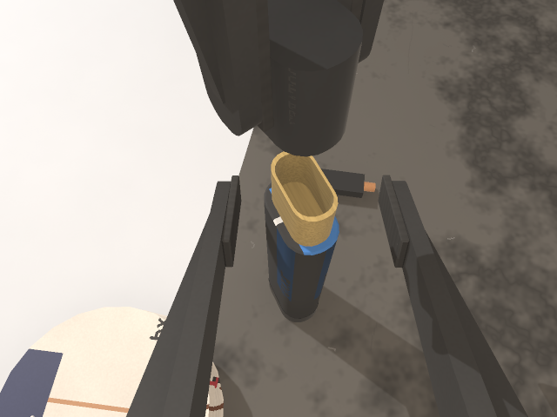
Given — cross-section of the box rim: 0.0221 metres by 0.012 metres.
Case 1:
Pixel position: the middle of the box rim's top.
x=303, y=183

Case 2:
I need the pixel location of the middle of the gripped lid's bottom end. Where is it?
x=289, y=107

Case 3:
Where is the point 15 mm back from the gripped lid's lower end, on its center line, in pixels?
x=289, y=49

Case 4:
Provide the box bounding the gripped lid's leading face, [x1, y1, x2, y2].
[235, 64, 345, 156]

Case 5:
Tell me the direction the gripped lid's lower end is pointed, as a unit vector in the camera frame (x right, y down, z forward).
[0.04, 0.45, 0.89]

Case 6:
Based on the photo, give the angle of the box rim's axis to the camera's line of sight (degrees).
31

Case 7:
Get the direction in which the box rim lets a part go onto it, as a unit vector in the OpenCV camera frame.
[0.01, 0.46, 0.89]

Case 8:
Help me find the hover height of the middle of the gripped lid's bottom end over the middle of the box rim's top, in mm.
26.7

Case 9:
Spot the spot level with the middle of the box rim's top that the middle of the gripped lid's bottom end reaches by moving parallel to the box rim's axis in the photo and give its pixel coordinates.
x=287, y=176

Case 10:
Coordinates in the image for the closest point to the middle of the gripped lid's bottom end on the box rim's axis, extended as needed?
x=310, y=115

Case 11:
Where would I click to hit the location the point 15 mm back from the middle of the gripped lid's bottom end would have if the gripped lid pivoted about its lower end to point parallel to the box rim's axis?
x=291, y=49

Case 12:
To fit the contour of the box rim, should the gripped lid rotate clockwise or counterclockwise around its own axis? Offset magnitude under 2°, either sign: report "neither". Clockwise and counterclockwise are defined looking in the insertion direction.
Clockwise

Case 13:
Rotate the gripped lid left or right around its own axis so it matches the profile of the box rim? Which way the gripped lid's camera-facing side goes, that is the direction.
Left

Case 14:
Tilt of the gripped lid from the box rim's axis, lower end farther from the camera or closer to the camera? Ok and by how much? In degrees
1° farther

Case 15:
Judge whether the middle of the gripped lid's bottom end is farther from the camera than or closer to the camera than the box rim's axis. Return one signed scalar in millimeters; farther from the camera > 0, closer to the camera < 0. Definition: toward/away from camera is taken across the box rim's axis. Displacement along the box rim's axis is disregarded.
1.7

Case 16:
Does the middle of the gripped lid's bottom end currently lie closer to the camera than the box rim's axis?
No

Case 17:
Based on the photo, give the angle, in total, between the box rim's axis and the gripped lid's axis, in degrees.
1

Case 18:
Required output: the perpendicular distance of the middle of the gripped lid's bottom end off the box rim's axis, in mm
4.7
